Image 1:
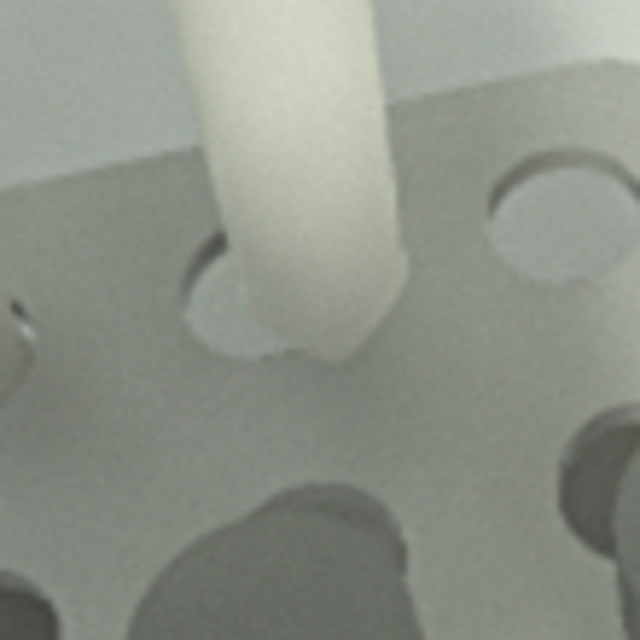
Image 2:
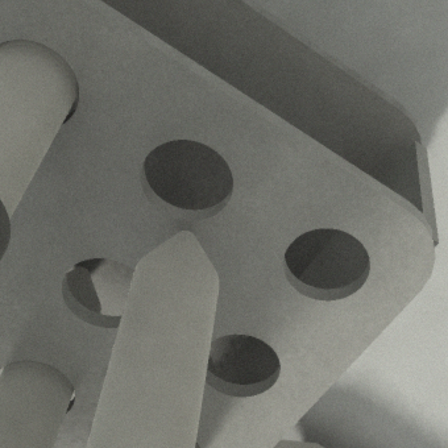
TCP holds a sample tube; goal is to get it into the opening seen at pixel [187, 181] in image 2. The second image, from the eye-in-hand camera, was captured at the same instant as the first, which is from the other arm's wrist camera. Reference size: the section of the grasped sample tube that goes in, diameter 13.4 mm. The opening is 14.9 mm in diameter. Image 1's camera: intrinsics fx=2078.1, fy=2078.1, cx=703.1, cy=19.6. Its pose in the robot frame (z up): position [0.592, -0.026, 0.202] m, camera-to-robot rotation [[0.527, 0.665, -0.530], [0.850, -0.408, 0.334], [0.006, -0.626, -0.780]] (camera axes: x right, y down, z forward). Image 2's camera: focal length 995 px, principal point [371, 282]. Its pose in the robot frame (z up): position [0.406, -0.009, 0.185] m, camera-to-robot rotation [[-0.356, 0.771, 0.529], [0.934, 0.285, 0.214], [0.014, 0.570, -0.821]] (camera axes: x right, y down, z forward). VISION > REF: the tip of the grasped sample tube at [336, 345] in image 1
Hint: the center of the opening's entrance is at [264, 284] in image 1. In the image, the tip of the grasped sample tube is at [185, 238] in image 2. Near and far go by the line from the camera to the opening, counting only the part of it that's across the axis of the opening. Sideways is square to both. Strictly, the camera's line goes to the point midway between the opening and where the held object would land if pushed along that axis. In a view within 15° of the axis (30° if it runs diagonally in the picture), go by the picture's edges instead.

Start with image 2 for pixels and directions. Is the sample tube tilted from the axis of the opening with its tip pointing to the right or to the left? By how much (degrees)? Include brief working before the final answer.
Tip at [185, 238]
30 mm back along its center line: [160, 357]
If it were straight, that would be at [156, 352]
The difference has a component of 5.8 px to the right
At about 7.18 px/mm, that's 5.8 / 7.18 = 0.8 mm
Its tail end leans asin(0.8 / 30) = 2° that way, so its tip points to the left
=> 2° left
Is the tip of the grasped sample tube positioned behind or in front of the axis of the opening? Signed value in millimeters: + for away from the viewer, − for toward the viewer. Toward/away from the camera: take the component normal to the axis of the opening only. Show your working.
Image 2: tip at [185, 238], opening at [187, 181]
Image 1: tip at [336, 345], opening at [264, 284]
Let g be the gap along the axis, d the offset away from image 2's camera, and s the offset to the right in image 2
s ≈ 2.2 mm
In image 2 it looks 9.2 mm out along the axis: 0.51 g + 0.86 d - 0.01 s = 9.2
In image 1 it looks -6.9 mm out along the axis: 0.55 g - 0.82 d + 0.18 s = -6.9
Solving: g = 1.4 mm, d = 9.9 mm
=> 9.9
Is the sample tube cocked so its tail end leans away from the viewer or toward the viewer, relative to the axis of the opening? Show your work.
If it were straight, the sample tube would be seen about 33° from end-on
It's seen about 35° from end-on
Its tail end leans 35 - 33 = 2° away from the viewer, so its tip points toward the viewer
=> Away
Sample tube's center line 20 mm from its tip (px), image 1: [312, 219]
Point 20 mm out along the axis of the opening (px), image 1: [225, 155]
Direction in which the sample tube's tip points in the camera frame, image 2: [-0.03, -0.60, 0.80]
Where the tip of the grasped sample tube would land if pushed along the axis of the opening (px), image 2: [186, 234]
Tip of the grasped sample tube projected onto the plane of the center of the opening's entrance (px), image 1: [338, 353]
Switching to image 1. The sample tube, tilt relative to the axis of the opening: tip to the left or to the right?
Left
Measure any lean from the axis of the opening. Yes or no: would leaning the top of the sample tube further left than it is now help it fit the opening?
yes
